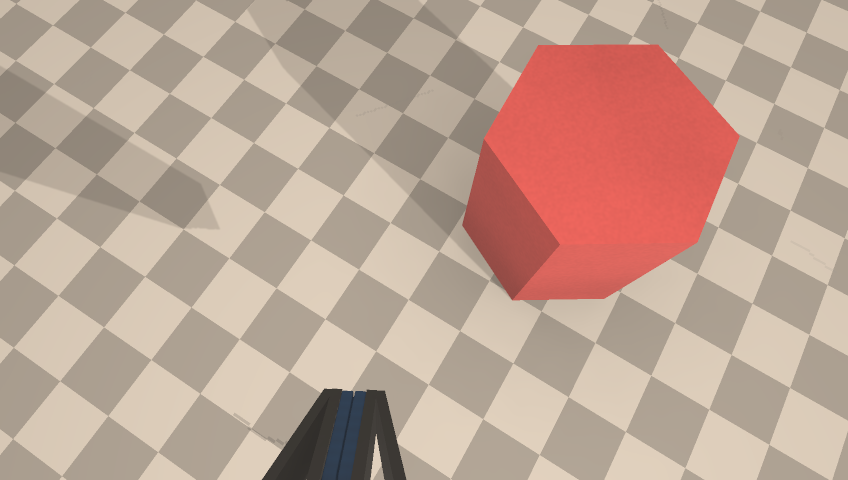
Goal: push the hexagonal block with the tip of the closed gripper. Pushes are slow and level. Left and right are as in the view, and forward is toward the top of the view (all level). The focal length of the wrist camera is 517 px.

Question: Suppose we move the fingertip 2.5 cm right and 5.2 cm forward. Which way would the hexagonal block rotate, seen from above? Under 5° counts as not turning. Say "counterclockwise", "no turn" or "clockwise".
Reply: clockwise

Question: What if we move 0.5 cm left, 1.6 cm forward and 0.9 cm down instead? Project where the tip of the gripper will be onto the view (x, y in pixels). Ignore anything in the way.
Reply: (338, 322)
